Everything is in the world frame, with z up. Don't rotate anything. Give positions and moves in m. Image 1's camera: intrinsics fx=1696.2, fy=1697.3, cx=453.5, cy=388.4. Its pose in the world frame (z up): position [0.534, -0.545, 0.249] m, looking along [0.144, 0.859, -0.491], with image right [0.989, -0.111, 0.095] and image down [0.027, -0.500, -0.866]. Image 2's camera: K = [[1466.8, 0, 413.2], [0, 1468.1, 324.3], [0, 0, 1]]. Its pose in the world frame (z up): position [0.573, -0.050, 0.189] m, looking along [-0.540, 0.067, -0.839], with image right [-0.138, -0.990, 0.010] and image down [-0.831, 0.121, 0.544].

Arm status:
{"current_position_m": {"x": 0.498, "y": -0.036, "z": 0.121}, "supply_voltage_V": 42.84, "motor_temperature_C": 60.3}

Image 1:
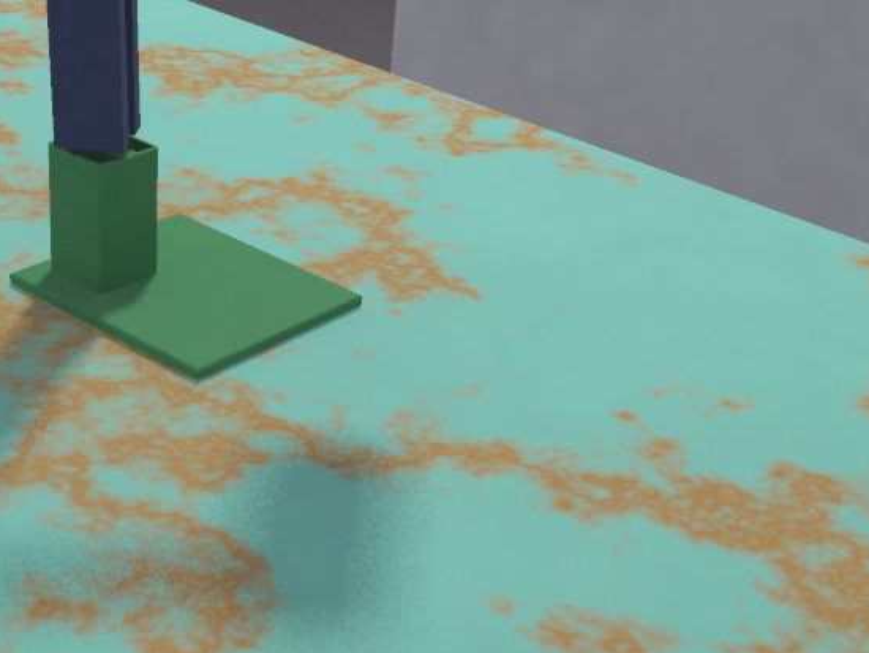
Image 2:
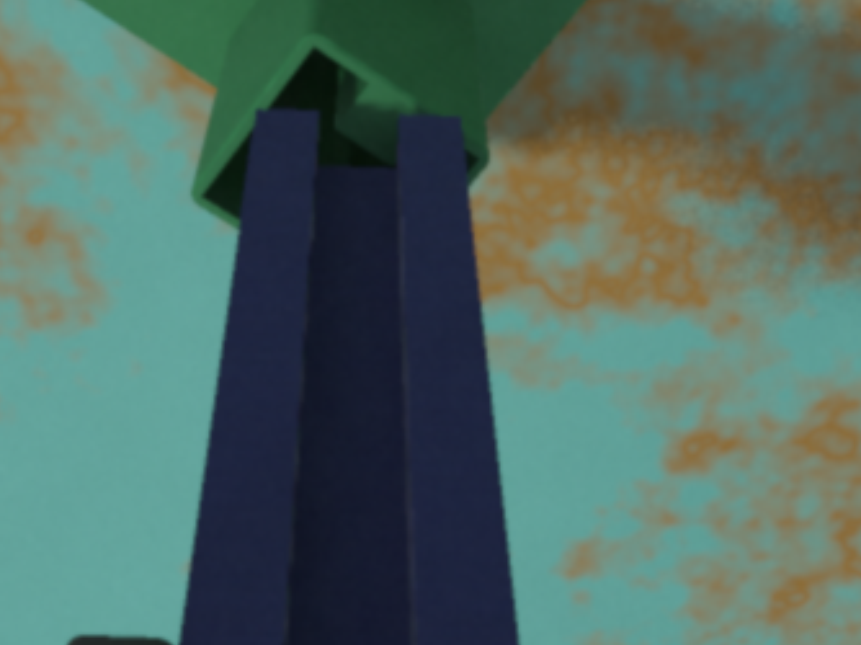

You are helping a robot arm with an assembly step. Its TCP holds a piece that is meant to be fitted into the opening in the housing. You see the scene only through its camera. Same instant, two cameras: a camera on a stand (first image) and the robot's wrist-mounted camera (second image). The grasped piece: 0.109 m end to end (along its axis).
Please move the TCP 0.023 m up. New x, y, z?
{"x": 0.498, "y": -0.036, "z": 0.144}
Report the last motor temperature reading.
60.3 C
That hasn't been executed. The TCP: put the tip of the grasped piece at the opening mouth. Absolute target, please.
{"x": 0.499, "y": -0.034, "z": 0.118}
